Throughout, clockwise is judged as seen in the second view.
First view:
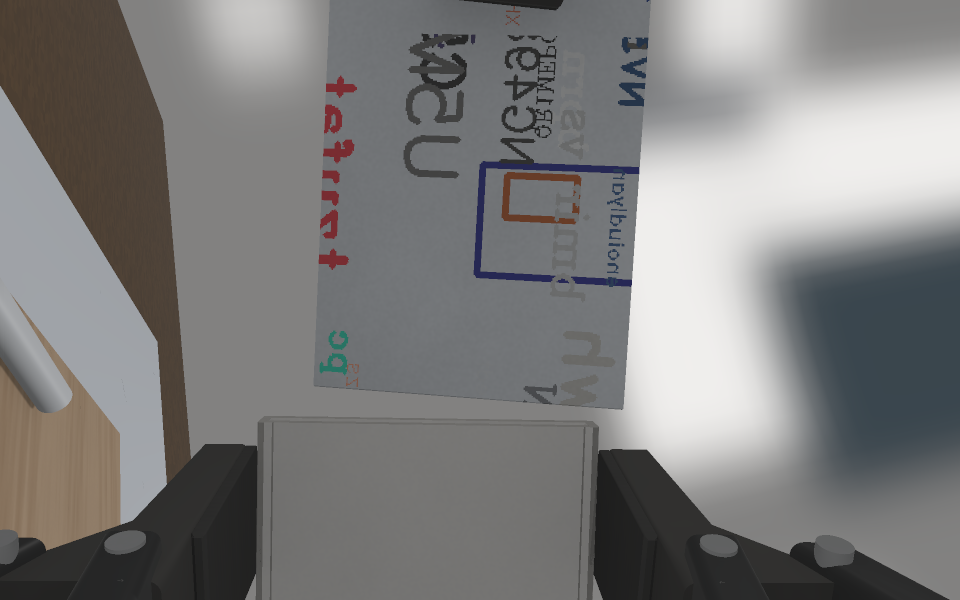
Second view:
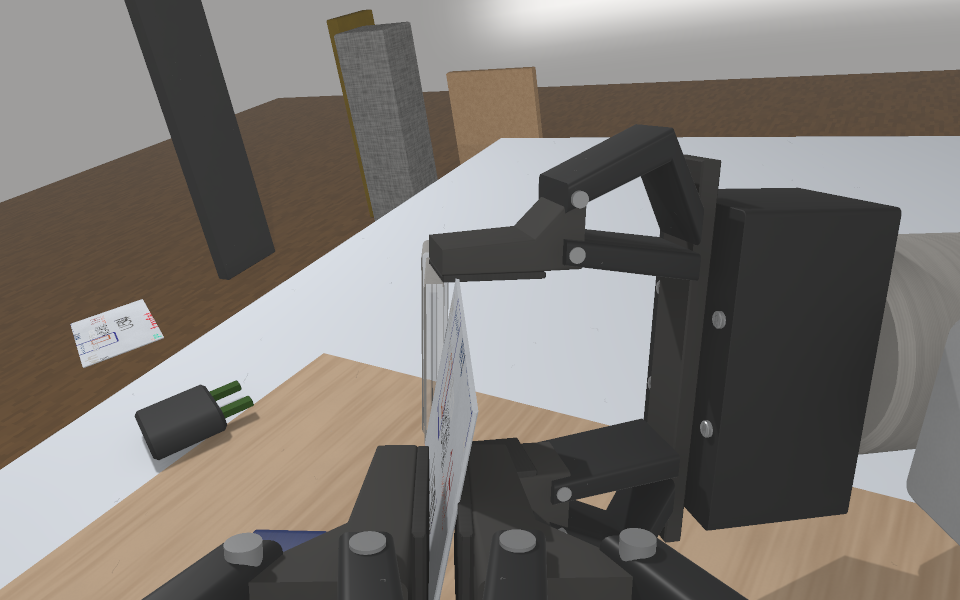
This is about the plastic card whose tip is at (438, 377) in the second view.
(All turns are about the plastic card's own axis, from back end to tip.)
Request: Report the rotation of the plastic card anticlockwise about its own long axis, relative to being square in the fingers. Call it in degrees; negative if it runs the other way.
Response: -10
